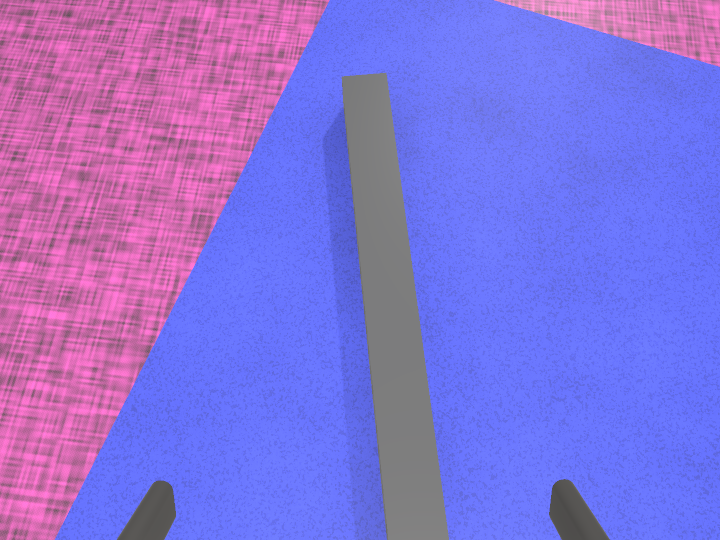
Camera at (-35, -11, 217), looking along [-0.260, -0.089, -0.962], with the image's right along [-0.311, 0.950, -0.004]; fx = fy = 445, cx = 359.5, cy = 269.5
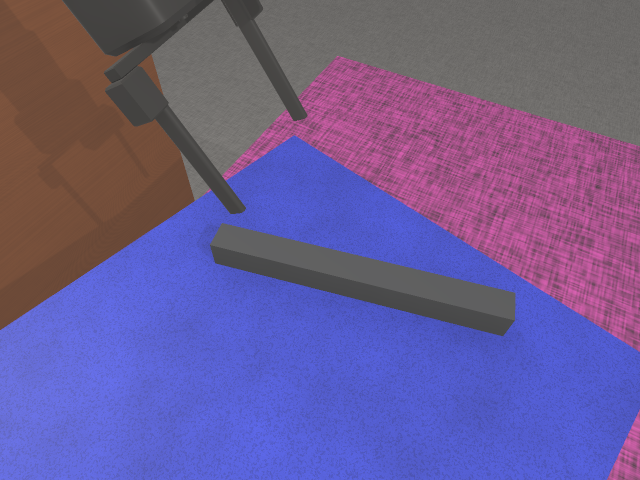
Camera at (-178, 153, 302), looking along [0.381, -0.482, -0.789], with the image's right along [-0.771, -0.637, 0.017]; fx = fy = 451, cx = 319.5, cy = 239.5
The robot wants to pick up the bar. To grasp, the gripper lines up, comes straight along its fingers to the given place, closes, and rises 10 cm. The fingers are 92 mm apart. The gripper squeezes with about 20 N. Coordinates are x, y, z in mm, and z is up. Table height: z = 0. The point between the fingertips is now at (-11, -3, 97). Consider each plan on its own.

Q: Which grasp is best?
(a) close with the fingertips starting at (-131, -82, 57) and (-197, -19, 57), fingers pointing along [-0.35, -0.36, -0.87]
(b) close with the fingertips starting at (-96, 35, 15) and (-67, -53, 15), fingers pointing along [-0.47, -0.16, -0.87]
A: (b)

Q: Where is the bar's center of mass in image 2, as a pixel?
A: (356, 277)

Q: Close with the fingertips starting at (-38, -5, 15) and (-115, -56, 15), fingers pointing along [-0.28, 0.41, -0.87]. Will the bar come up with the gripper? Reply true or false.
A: false

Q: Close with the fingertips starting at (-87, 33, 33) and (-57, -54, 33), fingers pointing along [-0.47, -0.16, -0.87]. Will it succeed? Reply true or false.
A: false

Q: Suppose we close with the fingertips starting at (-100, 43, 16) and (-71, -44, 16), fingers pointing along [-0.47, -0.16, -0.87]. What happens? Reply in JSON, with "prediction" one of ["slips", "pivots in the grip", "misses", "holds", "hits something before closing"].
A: {"prediction": "holds"}

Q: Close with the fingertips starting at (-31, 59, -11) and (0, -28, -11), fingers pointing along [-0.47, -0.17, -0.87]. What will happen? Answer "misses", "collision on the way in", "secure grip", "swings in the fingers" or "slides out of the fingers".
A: collision on the way in

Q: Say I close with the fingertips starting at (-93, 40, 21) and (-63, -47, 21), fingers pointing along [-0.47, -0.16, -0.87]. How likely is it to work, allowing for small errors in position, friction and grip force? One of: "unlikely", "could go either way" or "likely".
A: could go either way
